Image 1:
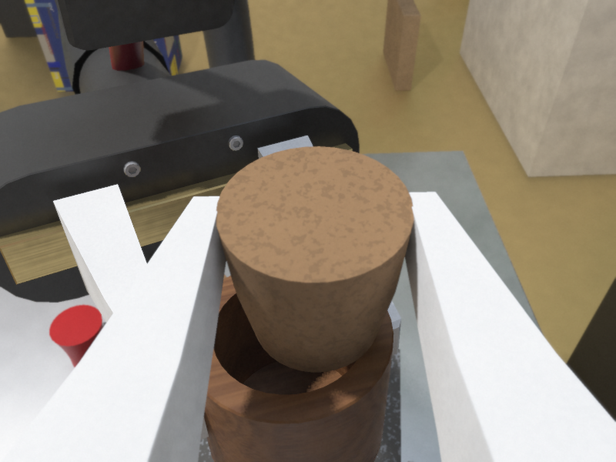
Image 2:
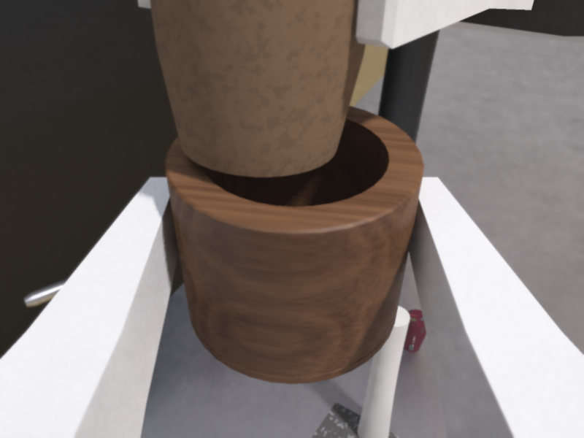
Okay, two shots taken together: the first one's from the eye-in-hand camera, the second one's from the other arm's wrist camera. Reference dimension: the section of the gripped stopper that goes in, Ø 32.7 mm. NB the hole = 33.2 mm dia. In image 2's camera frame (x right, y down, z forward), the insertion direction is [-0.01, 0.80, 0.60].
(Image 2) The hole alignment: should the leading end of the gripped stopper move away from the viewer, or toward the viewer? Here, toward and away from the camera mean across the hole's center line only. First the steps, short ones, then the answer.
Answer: Image 2: leading end at (259, 140), hole at (294, 151)
Image 1: leading end at (316, 315), hole at (289, 327)
Let g be the gap along the axis, d the offset away from image 2's camera, and s the offset to the right in image 2
s ≈ -6.2 mm
In image 2 it looks 1.8 mm out along the axis: 0.87 g + 0.5 d + 0.02 s = 1.8
In image 1 it looks 2.1 mm out along the axis: 0.65 g - 0.7 d - 0.31 s = 2.1
Solving: g = 1.5 mm, d = 1.2 mm
Final answer: toward
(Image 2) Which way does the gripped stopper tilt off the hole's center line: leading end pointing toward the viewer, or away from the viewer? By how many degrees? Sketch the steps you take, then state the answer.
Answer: If it were straight, the gripped stopper would be seen about 61° from end-on
It's seen about 66° from end-on
Its rear end leans 66 - 61 = 5° away from the viewer, so its leading end points toward the viewer
Final answer: 5° toward
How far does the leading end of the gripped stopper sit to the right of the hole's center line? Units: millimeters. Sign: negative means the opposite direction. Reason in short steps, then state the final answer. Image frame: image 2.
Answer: Leading end at (259, 140), hole at (294, 151)
Gap along the axis ≈ 1.5 mm
Pushed straight in, it lands at (259, 148)
Its miss has a component of 34.7 px to the left
Scale that way ≈ 5.63 px/mm
Offset = 34.7 / 5.63 = 6.2 mm
Final answer: -6.2
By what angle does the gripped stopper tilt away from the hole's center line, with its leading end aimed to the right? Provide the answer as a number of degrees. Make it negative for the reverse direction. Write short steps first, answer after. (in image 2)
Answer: Leading end at (259, 140)
20 mm back along its center line: (261, 22)
If it were straight, that would be at (255, 25)
The difference has a component of 6.0 px to the right
At about 6.47 px/mm, that's 6.0 / 6.47 = 0.9 mm
Its rear end leans asin(0.9 / 20) = 3° that way, so its leading end points to the left
Final answer: -3
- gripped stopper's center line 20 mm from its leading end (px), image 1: (315, 254)
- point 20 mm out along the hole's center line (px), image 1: (284, 260)
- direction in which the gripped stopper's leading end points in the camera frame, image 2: [-0.05, 0.85, 0.52]
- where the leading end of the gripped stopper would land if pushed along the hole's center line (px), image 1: (316, 320)
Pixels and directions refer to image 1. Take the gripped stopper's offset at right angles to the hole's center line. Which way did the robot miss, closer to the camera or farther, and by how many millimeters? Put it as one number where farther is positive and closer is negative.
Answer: +1.7 mm
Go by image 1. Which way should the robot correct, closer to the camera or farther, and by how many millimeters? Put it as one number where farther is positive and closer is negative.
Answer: -1.7 mm
